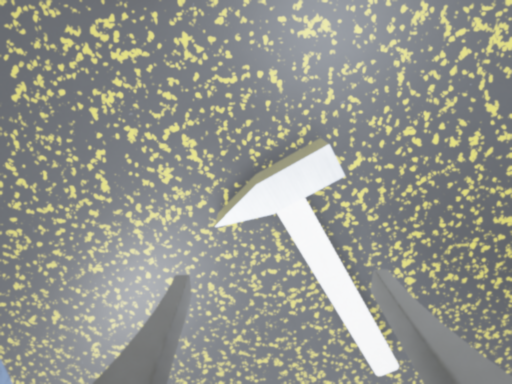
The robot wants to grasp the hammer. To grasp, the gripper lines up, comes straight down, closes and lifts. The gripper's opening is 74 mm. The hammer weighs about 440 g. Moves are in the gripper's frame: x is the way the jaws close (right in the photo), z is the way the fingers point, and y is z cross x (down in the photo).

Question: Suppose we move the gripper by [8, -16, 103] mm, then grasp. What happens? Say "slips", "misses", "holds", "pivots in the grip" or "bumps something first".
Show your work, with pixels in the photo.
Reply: Open fingertips: [228, 174] and [329, 172]
Their height above the table: 12 mm
Way in: a finger hits the hammer at [341, 171].
Answer: bumps something first
